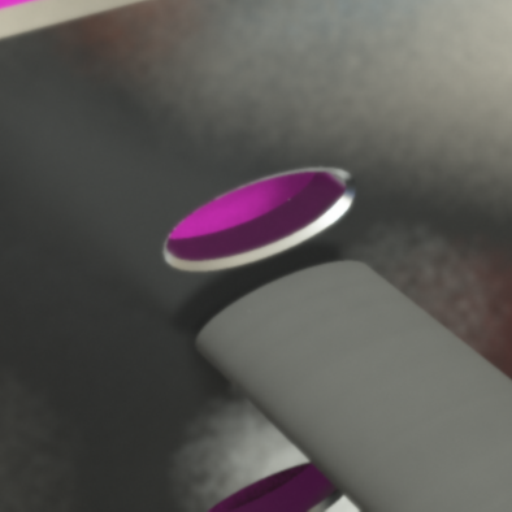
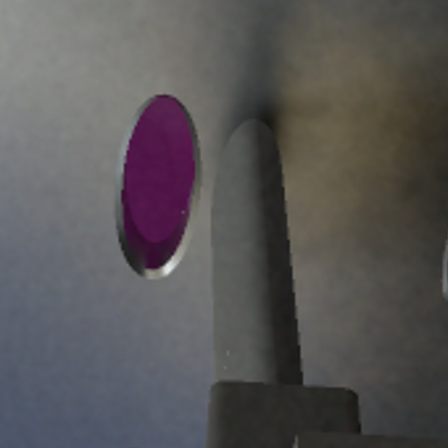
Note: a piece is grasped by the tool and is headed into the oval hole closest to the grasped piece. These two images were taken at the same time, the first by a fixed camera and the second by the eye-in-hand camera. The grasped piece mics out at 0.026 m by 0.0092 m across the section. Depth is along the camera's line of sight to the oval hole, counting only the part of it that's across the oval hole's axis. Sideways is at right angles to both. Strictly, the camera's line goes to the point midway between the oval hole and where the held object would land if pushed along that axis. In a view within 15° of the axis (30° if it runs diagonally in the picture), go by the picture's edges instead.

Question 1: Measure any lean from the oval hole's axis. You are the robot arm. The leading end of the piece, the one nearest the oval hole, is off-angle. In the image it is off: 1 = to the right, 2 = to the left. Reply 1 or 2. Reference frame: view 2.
2

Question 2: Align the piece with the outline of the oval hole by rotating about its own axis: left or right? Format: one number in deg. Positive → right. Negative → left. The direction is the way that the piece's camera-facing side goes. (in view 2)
3.1

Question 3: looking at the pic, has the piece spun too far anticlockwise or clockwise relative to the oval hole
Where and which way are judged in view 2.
anticlockwise
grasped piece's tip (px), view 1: (284, 307)
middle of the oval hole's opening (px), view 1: (262, 218)
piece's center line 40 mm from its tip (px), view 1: (490, 488)
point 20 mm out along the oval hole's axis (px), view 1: (357, 289)
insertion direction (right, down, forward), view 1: [-0.49, -0.38, 0.78]
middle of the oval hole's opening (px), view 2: (157, 192)
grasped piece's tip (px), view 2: (246, 209)
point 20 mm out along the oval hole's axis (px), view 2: (147, 286)
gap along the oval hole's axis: 2.9 mm
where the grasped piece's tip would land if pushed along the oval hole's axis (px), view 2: (246, 197)
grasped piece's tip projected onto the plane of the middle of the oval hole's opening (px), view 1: (271, 296)
